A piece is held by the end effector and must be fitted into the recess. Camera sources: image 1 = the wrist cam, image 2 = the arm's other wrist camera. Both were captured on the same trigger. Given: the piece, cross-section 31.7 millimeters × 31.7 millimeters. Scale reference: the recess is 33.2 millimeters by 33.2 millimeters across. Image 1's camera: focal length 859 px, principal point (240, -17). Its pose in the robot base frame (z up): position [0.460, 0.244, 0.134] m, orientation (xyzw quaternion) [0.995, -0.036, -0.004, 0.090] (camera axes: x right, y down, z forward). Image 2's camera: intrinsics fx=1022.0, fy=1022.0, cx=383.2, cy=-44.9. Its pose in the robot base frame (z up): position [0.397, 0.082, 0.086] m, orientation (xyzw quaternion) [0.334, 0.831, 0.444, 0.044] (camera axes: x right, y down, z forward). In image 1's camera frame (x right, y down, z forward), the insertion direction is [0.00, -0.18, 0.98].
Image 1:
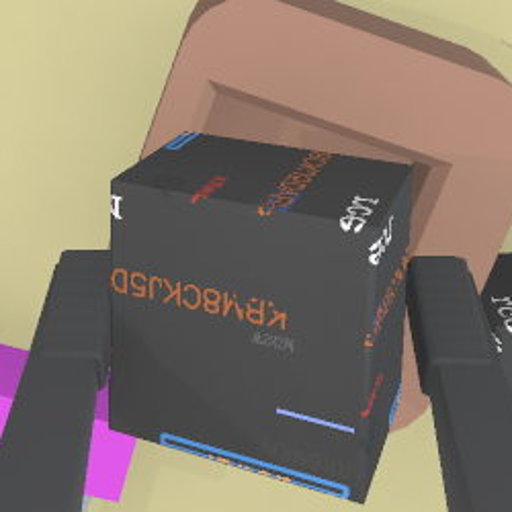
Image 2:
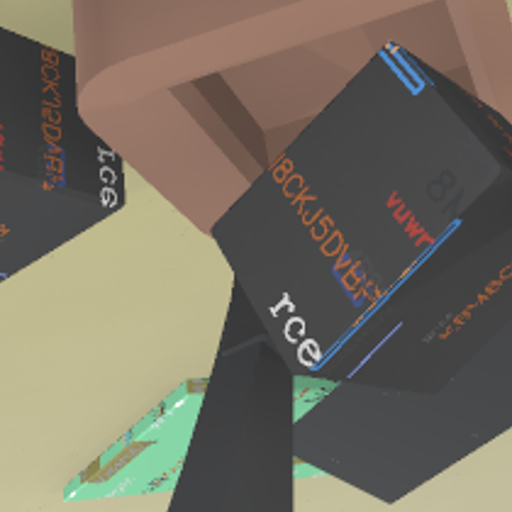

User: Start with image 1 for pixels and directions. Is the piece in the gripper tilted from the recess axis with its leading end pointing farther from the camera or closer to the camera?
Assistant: farther

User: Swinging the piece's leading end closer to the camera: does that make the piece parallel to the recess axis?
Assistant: yes

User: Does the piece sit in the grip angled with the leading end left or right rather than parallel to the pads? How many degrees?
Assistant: 21° right

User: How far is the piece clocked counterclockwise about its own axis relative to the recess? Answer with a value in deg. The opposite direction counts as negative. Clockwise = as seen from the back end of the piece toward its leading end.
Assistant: +19

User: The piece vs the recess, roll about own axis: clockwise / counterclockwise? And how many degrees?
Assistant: 19° counterclockwise

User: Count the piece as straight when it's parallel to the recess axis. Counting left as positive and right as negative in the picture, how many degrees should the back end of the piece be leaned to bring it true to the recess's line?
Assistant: -21°

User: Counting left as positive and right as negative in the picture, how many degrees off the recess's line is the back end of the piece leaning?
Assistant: 21°
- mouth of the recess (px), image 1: (285, 237)
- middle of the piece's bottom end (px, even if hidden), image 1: (291, 258)
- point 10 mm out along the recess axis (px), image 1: (289, 272)
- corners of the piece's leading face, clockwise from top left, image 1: (192, 135), (409, 167), (396, 388), (187, 337)
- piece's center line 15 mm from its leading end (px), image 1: (253, 309)
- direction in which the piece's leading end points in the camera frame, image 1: [0.36, -0.11, 0.92]
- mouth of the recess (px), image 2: (351, 108)
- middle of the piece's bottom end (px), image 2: (365, 164)
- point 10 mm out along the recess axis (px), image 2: (367, 175)
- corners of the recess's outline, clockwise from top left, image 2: (188, 90), (446, 5), (487, 123), (274, 192)
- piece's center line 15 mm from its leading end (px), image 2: (429, 249)
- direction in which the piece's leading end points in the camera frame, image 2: [-0.53, -0.56, 0.64]
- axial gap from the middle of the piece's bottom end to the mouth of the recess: 8.0 mm
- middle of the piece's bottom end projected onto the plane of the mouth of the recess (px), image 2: (353, 112)
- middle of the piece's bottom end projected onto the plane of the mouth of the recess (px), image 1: (288, 231)
